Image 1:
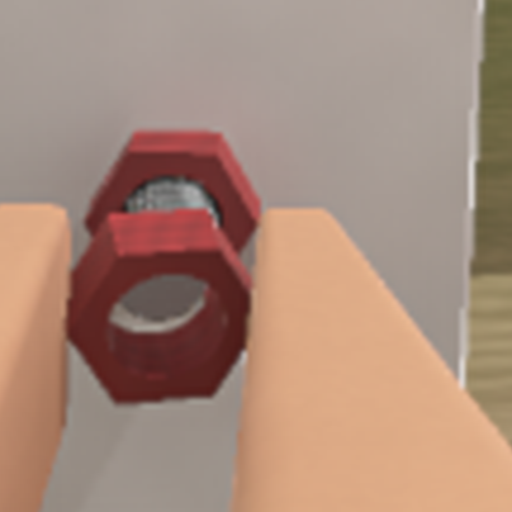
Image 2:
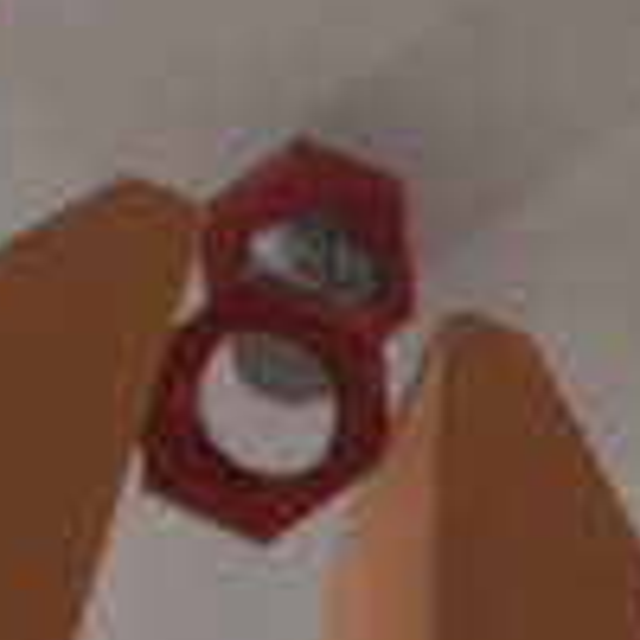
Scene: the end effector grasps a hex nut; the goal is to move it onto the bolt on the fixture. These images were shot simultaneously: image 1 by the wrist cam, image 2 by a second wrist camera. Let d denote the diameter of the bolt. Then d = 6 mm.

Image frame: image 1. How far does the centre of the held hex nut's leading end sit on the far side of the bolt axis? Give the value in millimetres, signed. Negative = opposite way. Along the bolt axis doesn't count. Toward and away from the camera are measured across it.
-0.9

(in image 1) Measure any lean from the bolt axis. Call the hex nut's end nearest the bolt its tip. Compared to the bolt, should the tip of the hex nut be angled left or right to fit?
Right.

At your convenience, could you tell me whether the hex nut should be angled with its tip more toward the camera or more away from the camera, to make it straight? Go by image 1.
Away

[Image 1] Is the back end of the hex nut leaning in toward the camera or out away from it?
away
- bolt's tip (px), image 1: (159, 277)
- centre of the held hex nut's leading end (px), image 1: (154, 282)
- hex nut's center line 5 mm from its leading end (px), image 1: (167, 326)
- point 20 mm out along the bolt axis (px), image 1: (128, 416)
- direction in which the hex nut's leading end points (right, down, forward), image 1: [-0.31, -0.35, 0.88]
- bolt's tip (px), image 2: (292, 348)
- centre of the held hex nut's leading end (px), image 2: (278, 395)
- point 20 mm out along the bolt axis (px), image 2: (255, 538)
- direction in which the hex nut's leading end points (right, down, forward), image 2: [0.02, 0.03, 1.00]
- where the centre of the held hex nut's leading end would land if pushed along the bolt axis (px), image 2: (283, 366)
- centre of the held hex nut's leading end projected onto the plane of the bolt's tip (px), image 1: (159, 262)
